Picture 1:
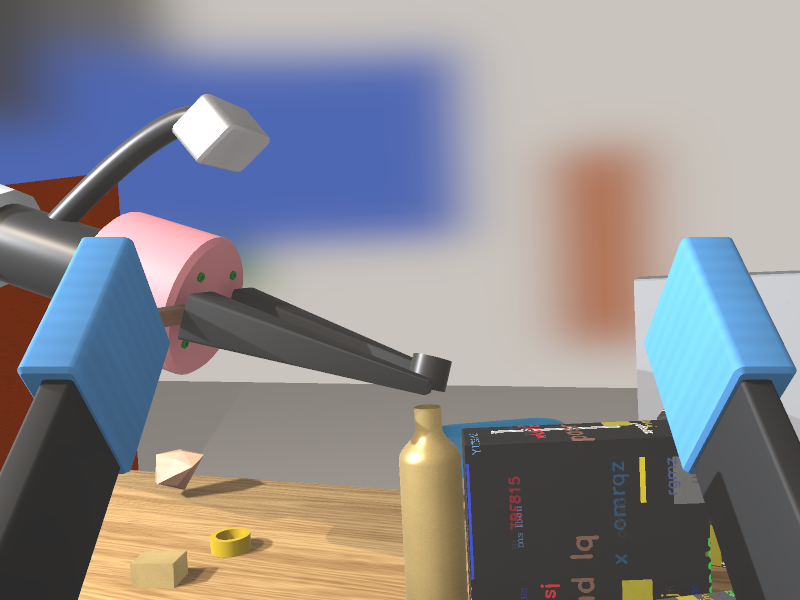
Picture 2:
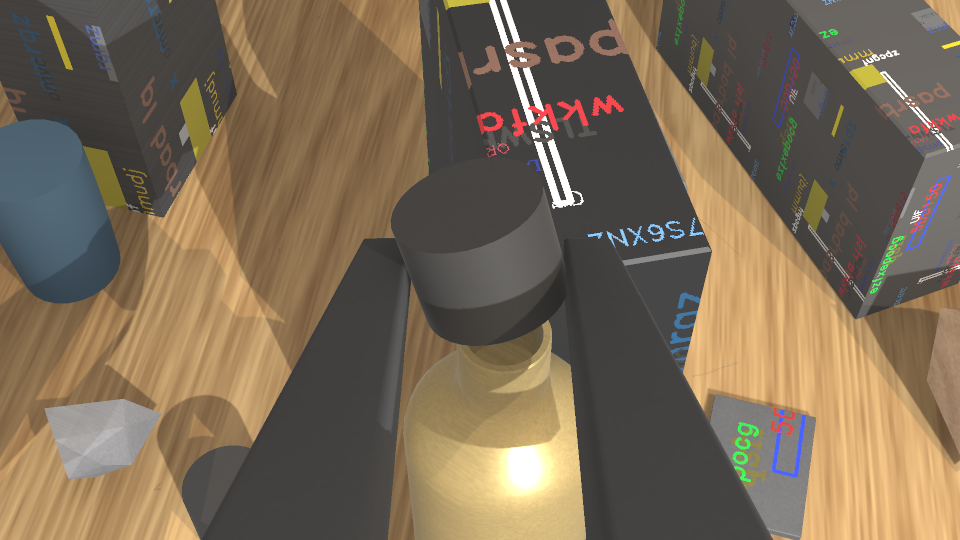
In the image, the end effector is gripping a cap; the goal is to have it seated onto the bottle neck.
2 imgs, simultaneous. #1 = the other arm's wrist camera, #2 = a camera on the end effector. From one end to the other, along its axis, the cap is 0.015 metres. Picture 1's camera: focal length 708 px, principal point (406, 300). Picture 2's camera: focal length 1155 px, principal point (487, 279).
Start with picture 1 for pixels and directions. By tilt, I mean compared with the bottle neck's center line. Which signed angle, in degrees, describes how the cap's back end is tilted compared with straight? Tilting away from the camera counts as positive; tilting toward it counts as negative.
+12°
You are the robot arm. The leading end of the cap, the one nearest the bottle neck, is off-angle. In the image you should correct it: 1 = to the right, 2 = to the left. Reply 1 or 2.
1
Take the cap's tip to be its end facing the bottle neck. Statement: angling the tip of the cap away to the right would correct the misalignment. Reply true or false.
true
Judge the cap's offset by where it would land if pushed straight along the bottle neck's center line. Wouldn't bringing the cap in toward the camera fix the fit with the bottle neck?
Yes
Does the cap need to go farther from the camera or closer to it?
Closer to the camera, by 1.2 mm.
